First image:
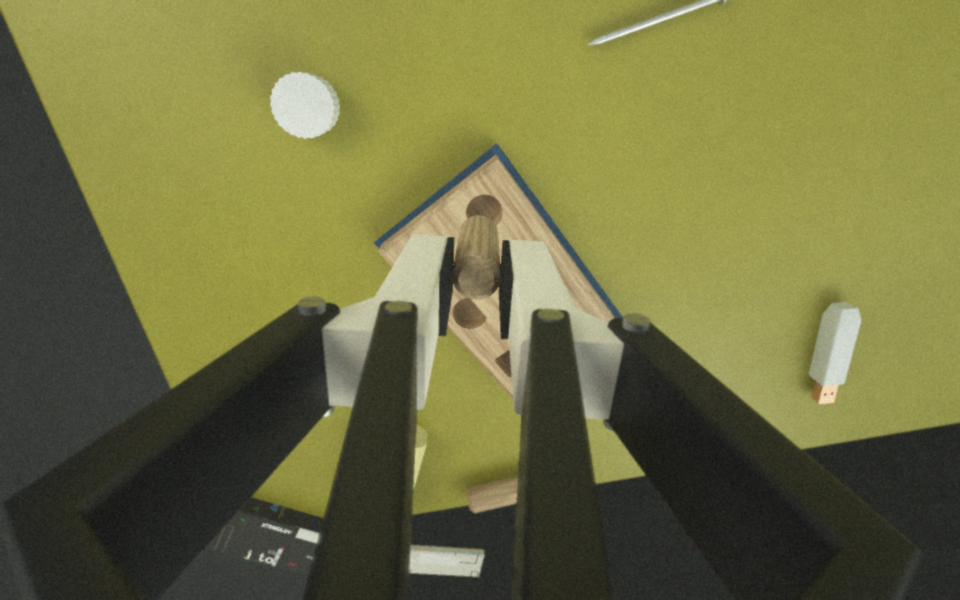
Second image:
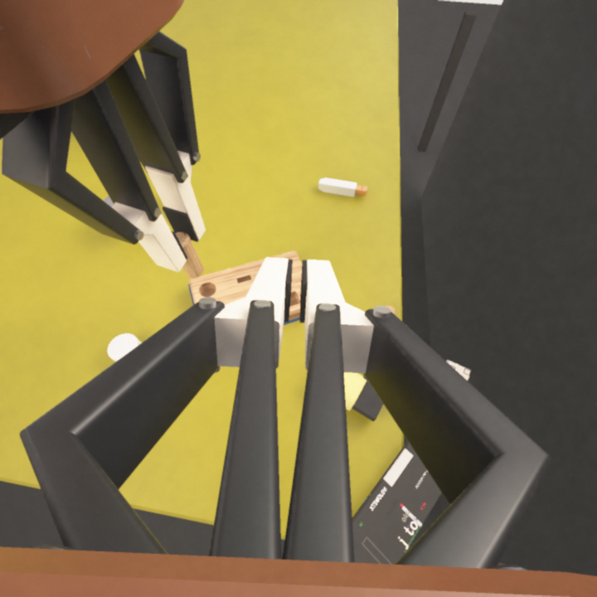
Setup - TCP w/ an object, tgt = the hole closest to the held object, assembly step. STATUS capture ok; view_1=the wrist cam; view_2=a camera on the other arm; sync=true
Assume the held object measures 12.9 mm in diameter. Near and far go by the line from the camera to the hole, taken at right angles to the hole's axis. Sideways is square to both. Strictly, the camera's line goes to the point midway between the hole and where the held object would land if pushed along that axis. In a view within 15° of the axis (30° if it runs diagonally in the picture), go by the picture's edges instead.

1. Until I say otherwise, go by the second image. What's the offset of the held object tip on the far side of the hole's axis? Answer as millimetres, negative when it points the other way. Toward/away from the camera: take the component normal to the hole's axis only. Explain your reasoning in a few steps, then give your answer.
The second image: leading end at (195, 271), hole at (207, 289)
The first image: leading end at (478, 233), hole at (484, 212)
Let g be the gap along the axis, d the offset away from the second image's camera, and s the offset to the right in the second image
s ≈ -3.1 mm
In the second image it looks 15.2 mm out along the axis: 0.55 g + 0.84 d + 0.01 s = 15.2
In the first image it looks 6.3 mm out along the axis: 0.27 g - 0.56 d + 0.78 s = 6.3
Solving: g = 29.6 mm, d = -1.3 mm
Final answer: -1.3

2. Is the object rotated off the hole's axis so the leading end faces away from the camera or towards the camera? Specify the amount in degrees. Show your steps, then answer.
Leading end at (195, 271)
30 mm back along its center line: (183, 247)
If it were straight, that would be at (184, 246)
The difference has a component of 1.1 px towards the camera
At about 1.2 px/mm, that's 1.1 / 1.2 = 0.9 mm
Its tail end leans asin(0.9 / 30) = 2° that way, so its leading end points away from the camera
Final answer: away, 2 degrees

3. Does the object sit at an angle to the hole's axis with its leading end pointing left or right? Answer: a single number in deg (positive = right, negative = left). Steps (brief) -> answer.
Leading end at (195, 271)
30 mm back along its center line: (183, 247)
If it were straight, that would be at (184, 246)
The difference has a component of 1.7 px left
At about 1.59 px/mm, that's 1.7 / 1.59 = 1.1 mm
Its tail end leans asin(1.1 / 30) = 2° that way, so its leading end points right
Final answer: 2

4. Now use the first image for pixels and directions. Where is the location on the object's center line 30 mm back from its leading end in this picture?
(477, 266)

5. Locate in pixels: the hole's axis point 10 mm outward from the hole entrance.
(485, 220)

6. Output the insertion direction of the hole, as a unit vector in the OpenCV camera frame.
[-0.03, -0.43, 0.90]

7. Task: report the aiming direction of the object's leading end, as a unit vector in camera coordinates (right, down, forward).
[0.01, -0.43, 0.90]

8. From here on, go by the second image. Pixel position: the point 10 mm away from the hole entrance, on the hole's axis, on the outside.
(204, 283)

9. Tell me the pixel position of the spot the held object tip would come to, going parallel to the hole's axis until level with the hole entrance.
(204, 292)

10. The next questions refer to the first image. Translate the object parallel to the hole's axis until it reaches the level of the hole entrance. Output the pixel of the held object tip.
(476, 209)

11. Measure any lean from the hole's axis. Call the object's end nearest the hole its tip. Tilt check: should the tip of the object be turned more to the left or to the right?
left

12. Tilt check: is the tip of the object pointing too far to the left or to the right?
right
